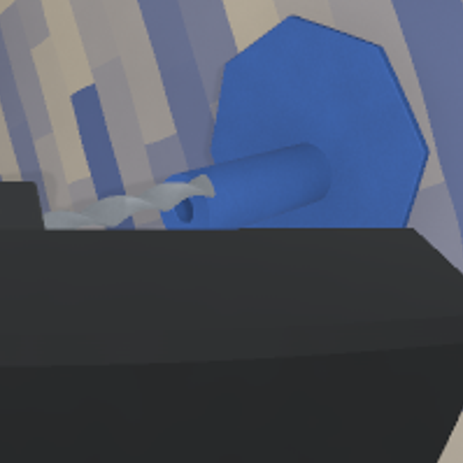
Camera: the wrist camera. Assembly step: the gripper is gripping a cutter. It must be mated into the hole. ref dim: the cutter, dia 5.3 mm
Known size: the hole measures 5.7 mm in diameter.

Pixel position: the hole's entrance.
(183, 209)
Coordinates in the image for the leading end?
(208, 185)
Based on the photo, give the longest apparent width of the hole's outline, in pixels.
28 px
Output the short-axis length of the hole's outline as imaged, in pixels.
18 px
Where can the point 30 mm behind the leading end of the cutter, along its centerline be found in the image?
(88, 217)
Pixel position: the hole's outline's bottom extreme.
(186, 222)
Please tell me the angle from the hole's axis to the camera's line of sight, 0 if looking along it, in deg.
48 degrees
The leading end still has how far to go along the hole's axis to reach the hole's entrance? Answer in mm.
0 mm
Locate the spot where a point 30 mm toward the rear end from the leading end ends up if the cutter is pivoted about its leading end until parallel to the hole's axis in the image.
(88, 217)
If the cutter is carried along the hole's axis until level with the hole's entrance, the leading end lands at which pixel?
(208, 185)
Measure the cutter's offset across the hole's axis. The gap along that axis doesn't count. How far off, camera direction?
9 mm too close to the camera.
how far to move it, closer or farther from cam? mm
farther, 9 mm
